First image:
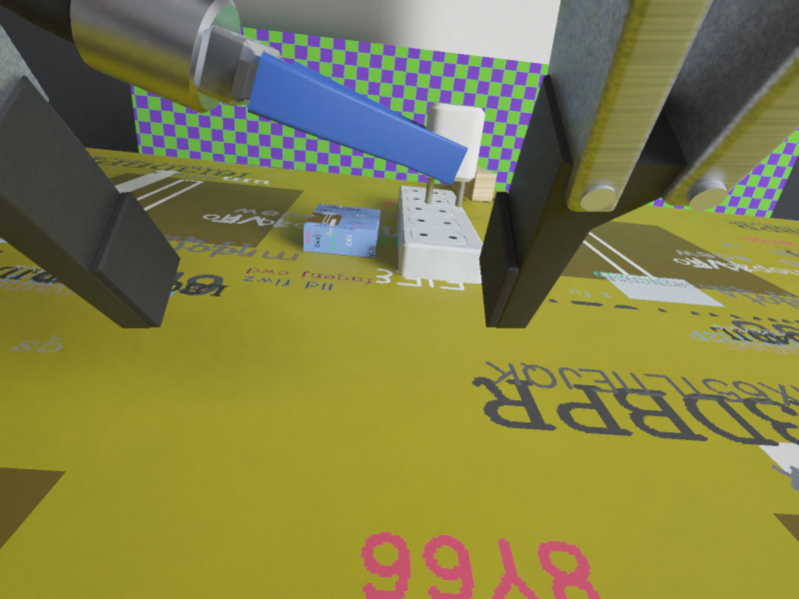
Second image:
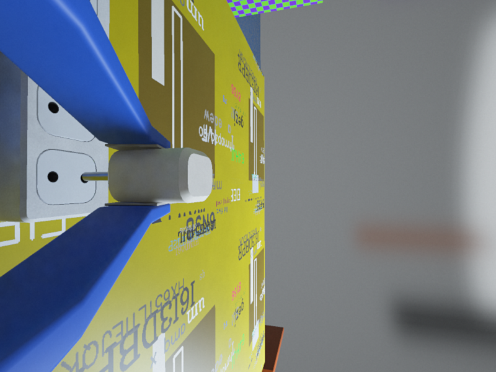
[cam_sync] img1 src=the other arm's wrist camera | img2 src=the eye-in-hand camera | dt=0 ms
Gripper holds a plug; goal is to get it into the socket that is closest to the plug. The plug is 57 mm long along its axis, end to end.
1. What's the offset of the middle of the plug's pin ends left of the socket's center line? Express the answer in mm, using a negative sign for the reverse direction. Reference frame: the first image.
0
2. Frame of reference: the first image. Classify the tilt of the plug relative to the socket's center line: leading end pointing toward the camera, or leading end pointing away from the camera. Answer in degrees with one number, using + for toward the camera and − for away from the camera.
0
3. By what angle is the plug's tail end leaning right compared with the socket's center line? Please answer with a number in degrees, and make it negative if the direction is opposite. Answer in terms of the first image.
0
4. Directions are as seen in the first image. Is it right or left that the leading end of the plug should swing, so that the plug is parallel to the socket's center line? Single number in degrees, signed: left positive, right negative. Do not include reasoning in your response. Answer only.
0
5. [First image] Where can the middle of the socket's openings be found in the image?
[438, 236]
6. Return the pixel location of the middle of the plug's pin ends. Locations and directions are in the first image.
[443, 205]
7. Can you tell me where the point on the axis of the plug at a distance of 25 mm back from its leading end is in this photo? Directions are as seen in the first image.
[448, 163]
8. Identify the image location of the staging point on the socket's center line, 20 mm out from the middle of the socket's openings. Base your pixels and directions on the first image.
[442, 205]
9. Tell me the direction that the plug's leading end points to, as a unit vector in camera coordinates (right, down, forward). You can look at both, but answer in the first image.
[-0.10, 0.91, 0.41]
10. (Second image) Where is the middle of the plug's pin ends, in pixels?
[100, 177]
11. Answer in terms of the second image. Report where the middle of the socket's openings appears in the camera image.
[69, 177]
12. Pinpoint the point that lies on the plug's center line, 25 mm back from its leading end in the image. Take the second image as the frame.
[141, 176]
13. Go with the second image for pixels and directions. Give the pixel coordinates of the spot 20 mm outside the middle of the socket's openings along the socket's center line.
[100, 177]
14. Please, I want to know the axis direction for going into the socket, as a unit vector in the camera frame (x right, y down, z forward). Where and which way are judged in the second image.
[-0.97, 0.00, 0.26]
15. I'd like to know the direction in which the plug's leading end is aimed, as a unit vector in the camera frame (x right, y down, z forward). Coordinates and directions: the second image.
[-0.97, 0.00, 0.26]
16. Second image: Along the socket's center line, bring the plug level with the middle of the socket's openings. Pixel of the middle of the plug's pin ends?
[70, 177]
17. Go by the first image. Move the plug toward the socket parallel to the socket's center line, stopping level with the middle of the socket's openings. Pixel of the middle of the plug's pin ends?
[438, 236]
